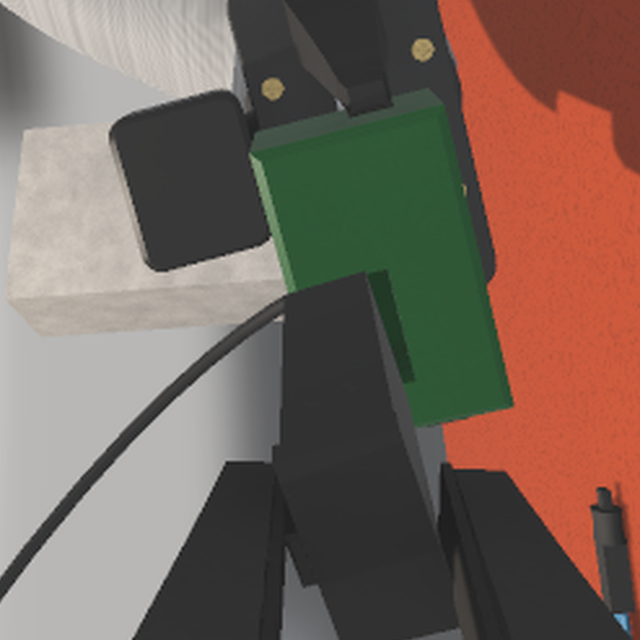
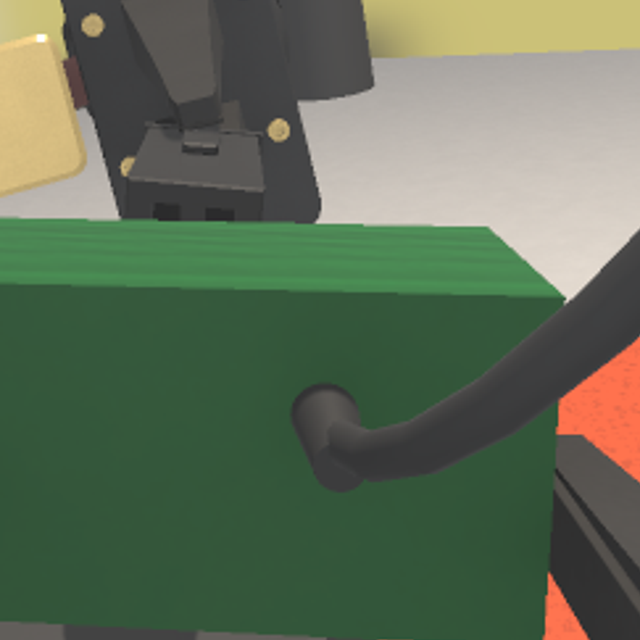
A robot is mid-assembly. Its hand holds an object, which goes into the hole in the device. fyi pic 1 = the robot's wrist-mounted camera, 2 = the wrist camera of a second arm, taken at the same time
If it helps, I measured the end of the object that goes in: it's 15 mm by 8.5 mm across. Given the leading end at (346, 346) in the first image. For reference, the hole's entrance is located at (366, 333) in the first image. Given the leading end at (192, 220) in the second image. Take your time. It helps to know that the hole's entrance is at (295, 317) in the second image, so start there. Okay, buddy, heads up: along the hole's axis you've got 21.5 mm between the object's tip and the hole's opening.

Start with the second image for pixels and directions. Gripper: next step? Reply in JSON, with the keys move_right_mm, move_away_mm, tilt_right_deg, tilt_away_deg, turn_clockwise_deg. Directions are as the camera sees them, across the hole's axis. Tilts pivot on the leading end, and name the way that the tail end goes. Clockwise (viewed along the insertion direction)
{"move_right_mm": 8.1, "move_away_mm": 3.1, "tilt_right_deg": -3, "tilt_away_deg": 0, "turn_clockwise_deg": 4}
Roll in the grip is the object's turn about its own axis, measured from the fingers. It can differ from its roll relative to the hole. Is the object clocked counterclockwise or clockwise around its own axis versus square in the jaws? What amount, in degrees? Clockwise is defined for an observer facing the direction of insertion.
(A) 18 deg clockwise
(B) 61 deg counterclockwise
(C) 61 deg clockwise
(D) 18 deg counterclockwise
D
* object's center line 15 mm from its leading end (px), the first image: (356, 429)
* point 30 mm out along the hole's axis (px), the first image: (389, 463)
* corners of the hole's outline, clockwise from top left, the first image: (317, 285), (387, 269), (416, 381), (346, 396)
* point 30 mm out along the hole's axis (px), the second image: (264, 213)
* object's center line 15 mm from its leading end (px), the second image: (197, 184)
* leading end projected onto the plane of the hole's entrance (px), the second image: (194, 296)
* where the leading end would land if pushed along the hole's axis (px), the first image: (338, 275)
